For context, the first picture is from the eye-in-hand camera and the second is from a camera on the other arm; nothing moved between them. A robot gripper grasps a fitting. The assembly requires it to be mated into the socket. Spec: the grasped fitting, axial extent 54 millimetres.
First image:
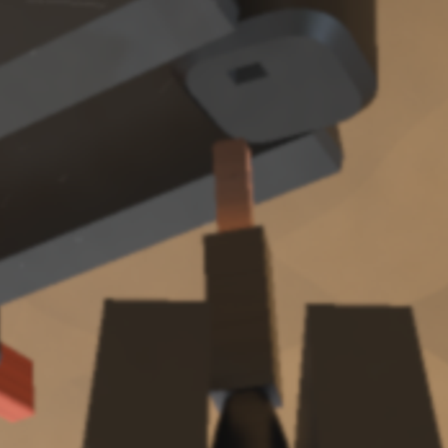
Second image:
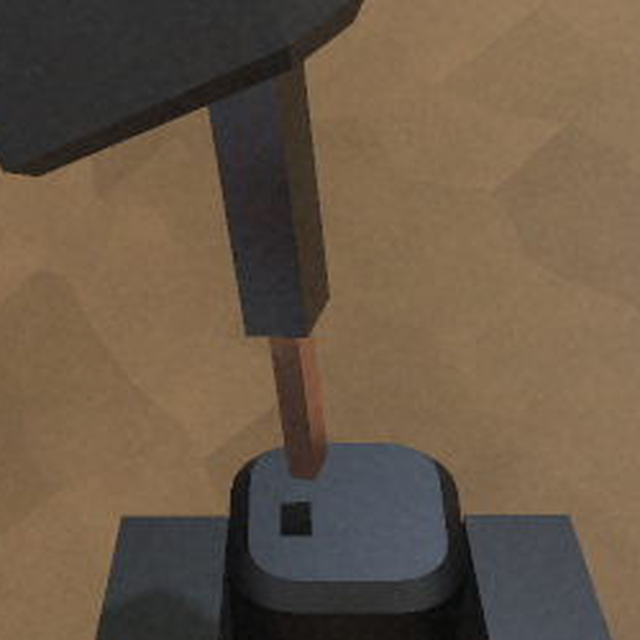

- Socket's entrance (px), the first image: (247, 73)
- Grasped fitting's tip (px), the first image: (230, 145)
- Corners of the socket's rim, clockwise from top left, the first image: (224, 71), (258, 61), (269, 75), (236, 85)
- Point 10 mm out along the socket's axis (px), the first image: (245, 153)
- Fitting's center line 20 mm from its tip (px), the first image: (240, 298)
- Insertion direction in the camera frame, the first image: [0.02, -0.93, 0.37]
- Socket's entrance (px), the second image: (295, 518)
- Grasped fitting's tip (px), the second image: (309, 469)
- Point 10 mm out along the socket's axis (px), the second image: (295, 428)
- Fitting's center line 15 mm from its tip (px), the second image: (285, 293)
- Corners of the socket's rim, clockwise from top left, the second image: (280, 502), (311, 502), (311, 535), (279, 535)
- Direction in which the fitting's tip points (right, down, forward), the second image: [0.11, 0.77, 0.63]
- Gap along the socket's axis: 7.7 mm
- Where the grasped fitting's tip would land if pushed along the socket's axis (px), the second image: (309, 538)
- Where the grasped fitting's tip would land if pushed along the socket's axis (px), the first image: (232, 84)
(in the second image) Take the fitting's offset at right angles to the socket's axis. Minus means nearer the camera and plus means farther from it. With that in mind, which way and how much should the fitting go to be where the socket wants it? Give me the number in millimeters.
+2.3 mm
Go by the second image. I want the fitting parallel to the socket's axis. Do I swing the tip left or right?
Left
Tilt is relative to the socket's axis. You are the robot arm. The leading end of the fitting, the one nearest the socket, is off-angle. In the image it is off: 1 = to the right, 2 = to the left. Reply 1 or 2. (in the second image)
1
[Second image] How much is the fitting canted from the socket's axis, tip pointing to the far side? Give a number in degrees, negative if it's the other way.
-8
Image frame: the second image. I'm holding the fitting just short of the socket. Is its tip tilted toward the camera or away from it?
Toward the camera.
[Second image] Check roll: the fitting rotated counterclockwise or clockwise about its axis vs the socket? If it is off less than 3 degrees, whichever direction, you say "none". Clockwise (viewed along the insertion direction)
Clockwise
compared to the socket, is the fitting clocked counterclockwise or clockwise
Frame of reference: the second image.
clockwise
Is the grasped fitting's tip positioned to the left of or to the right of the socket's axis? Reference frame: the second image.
Right
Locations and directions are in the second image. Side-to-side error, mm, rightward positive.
1.1 mm
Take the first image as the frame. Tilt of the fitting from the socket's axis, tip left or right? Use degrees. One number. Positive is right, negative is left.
-4
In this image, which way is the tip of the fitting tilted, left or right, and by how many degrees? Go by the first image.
Left, 4 degrees
